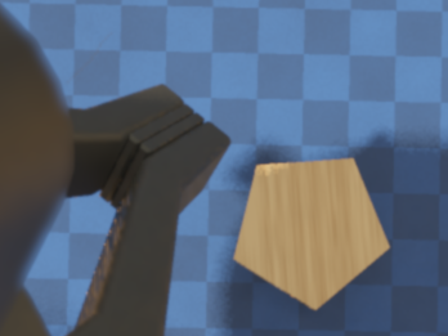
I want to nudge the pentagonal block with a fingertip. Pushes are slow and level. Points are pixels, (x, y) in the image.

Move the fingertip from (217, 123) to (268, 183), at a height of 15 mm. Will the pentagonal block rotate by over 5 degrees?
No
